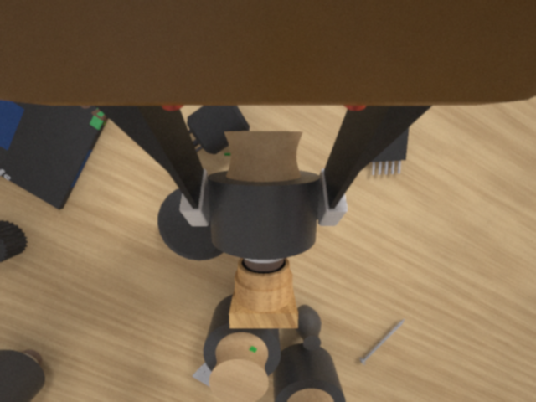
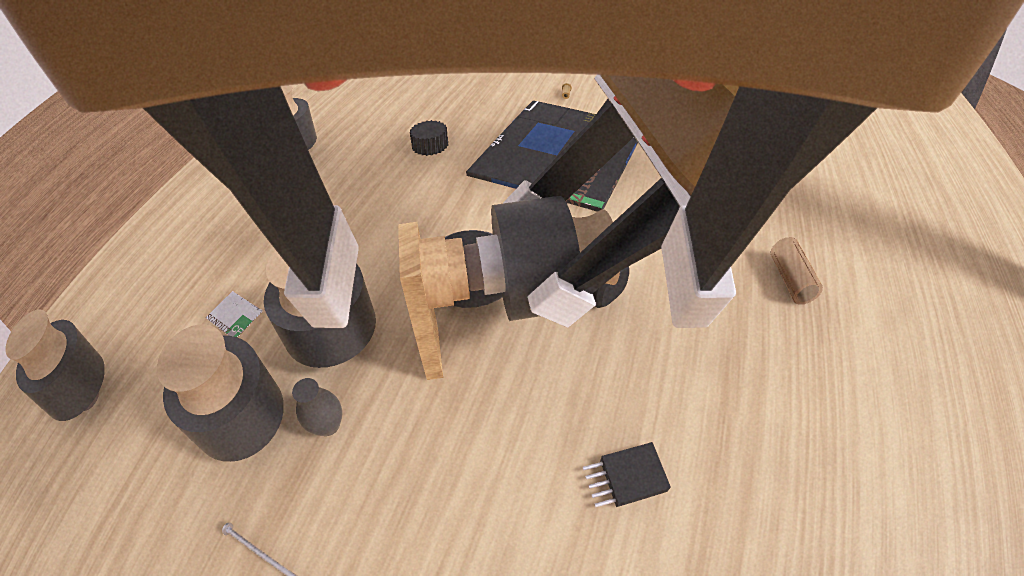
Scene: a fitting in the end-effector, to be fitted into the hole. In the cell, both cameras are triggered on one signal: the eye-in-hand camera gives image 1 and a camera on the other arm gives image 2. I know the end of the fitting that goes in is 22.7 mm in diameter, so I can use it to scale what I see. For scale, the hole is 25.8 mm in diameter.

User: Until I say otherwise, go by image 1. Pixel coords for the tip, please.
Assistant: (263, 261)
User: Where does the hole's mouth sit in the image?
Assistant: (263, 261)
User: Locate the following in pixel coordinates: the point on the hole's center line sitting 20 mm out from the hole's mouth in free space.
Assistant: (263, 229)
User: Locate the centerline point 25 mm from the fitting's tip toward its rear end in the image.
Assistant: (263, 220)
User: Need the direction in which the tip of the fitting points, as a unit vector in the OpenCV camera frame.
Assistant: [0.00, 0.96, 0.28]
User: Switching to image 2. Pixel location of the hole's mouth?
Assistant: (465, 268)
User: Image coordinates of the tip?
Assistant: (466, 268)
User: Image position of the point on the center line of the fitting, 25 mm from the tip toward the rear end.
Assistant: (517, 260)
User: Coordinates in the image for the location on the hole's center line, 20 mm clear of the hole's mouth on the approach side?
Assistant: (506, 262)
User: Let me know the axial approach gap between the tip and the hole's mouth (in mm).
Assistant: 0 mm
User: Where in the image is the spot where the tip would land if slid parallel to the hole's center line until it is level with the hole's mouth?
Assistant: (465, 268)
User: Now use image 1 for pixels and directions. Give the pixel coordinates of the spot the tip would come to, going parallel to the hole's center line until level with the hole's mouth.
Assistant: (263, 261)
